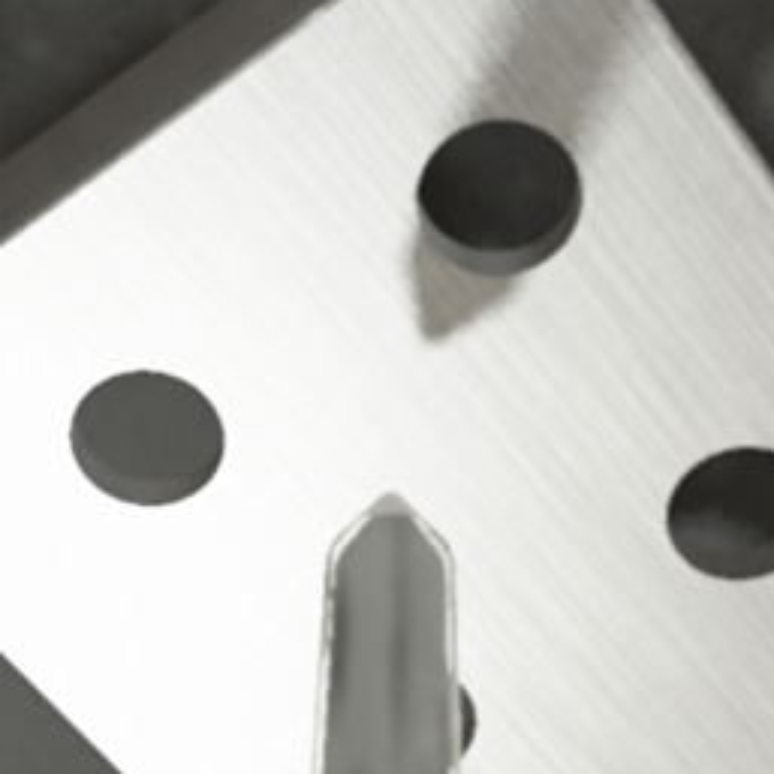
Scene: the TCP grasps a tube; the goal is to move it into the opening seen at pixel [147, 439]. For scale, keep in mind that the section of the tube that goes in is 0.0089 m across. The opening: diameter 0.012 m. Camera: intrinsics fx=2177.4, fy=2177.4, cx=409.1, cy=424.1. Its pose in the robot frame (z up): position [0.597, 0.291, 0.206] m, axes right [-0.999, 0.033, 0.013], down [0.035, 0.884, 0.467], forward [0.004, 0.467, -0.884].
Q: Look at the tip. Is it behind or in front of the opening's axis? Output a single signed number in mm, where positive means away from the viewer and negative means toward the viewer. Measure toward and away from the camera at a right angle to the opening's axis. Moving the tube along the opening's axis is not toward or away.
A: -2.6
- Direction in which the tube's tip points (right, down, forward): [0.00, -0.51, 0.86]
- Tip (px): (391, 504)
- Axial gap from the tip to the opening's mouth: 10.9 mm
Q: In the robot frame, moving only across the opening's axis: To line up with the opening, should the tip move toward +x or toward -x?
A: +x
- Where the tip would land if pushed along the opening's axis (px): (390, 431)
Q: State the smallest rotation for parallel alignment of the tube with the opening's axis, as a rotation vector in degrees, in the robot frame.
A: [3, -1, 0]
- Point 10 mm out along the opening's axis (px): (133, 506)
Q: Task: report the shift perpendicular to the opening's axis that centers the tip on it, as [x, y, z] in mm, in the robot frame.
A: [18.2, 0.0, 0.0]
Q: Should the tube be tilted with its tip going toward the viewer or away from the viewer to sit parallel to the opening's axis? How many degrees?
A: Away, 3°
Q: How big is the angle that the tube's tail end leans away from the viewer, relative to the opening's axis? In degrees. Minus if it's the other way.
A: 3
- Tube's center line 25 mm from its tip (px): (386, 728)
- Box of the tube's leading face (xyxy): [375, 490, 407, 517]
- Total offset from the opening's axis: 18.2 mm
